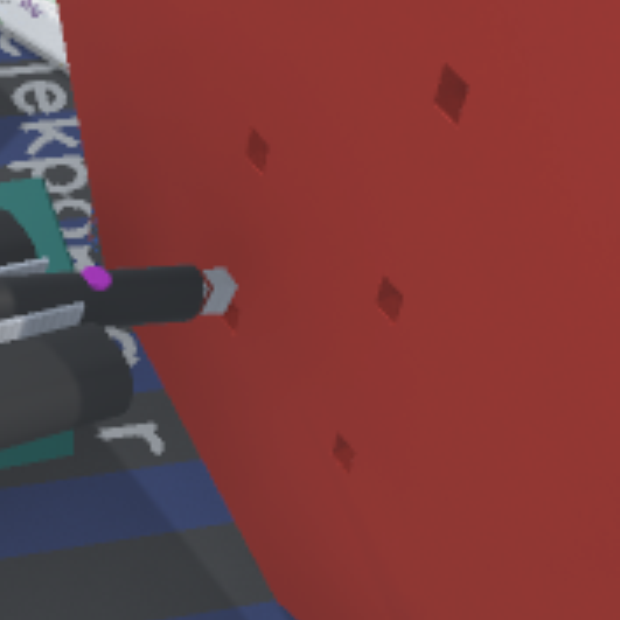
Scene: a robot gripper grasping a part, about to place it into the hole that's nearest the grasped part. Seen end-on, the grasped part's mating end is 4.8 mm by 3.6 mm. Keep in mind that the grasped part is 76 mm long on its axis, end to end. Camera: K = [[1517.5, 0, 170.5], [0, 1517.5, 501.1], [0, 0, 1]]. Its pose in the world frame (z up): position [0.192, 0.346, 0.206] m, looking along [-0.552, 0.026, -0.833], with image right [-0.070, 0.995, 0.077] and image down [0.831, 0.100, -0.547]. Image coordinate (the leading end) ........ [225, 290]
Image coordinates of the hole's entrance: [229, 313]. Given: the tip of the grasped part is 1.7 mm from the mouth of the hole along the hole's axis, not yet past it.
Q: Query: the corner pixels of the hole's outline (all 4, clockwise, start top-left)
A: [223, 292], [239, 311], [234, 334], [220, 316]

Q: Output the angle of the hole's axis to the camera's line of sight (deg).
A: 65°

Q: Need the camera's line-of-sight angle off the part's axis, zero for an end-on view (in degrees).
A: 53°

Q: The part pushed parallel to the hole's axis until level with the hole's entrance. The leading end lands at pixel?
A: [235, 285]

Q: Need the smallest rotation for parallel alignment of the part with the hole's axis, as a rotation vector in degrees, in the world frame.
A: [15, 11, 6]

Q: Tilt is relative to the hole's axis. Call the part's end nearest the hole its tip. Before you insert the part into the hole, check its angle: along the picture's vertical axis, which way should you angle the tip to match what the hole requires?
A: Up

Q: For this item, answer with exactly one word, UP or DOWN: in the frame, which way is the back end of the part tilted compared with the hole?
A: UP

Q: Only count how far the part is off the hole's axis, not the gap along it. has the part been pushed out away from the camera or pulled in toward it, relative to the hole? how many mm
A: pulled in toward the camera, 5.3 mm

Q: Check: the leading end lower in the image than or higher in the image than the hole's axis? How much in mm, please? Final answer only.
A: Higher, 3.1 mm

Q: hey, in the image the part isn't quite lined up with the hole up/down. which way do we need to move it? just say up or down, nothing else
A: down

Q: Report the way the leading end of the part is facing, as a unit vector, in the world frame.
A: [-0.48, 0.82, -0.33]

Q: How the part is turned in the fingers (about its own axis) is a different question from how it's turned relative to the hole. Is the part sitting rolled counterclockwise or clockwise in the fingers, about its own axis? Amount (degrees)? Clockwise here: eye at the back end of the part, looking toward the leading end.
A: Unclear from this view: somewhere between 12° clockwise and 33° counterclockwise. A closer look or another angle would help.

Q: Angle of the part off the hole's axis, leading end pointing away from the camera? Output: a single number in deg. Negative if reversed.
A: 13

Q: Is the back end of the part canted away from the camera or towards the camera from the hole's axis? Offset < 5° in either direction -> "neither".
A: Towards

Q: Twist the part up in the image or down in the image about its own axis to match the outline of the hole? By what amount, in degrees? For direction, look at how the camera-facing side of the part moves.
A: Unclear from this view: probably between 26° up and 20° down. A closer look or another angle would help.

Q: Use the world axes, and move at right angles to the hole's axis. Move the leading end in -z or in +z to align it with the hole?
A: -z
